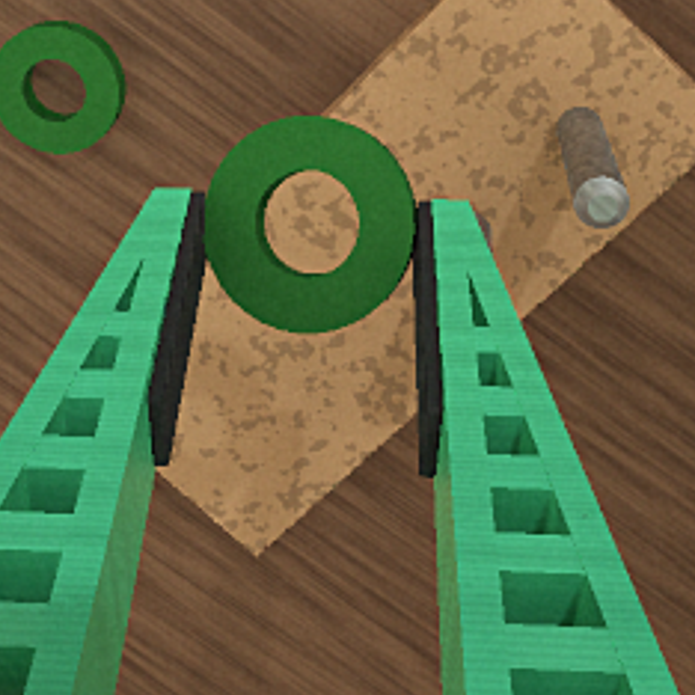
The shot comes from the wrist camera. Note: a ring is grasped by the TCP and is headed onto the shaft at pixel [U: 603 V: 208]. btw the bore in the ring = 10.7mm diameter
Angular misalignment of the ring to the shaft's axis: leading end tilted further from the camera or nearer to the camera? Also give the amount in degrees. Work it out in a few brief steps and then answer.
Leading end at (314, 221)
10 mm back along its center line: (294, 225)
If it were straight, that would be at (300, 264)
The difference has a component of 35.5 px nearer to the camera
At about 9.68 px/mm, that's 35.5 / 9.68 = 3.7 mm
Its back end leans asin(3.7 / 10) = 22° that way, so its leading end points further from the camera
Final answer: 22° further
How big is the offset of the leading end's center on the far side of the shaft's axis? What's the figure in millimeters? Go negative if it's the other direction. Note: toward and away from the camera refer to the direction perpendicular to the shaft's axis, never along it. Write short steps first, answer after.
Leading end at (314, 221), shaft at (603, 208)
Gap along the axis ≈ 25.3 mm
Pushed straight on, it lands at (340, 140)
Its miss has a component of 66.7 px nearer to the camera
Scale that way ≈ 7.51 px/mm
Offset = 66.7 / 7.51 = 8.9 mm
Final answer: -8.9
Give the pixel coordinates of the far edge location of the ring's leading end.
(311, 328)
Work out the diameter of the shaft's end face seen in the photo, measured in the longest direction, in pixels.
30
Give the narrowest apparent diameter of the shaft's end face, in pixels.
27
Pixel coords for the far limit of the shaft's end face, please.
(602, 221)
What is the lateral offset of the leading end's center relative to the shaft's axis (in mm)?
33.8
